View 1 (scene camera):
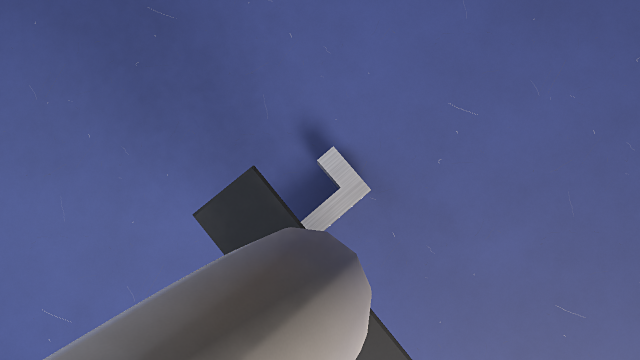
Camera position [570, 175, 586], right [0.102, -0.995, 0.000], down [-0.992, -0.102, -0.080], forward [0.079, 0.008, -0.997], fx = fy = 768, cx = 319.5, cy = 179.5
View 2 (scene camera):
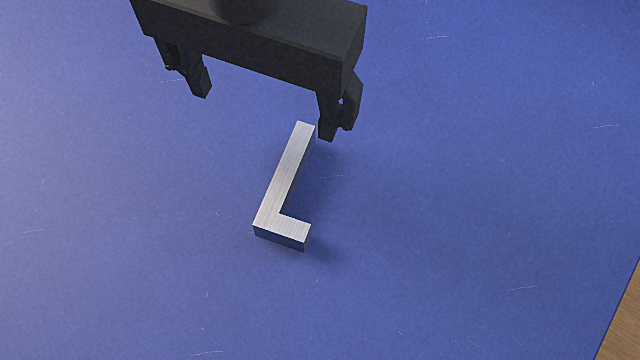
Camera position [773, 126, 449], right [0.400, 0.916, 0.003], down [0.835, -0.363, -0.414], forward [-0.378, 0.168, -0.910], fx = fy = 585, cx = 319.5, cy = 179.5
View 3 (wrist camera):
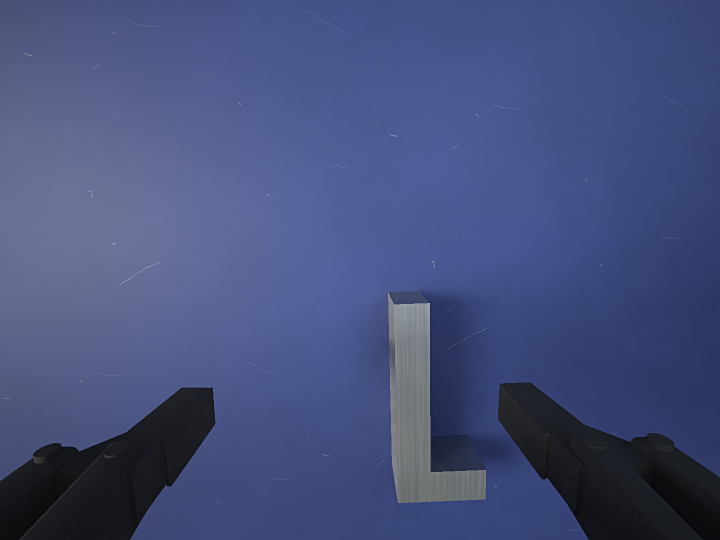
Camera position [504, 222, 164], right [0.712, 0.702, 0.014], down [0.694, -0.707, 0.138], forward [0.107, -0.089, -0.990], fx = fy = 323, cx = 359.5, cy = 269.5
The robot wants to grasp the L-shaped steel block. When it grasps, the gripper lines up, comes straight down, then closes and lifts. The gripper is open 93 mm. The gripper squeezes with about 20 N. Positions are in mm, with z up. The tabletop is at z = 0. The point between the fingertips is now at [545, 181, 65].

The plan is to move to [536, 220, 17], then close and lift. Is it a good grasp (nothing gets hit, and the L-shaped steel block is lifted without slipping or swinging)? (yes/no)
no
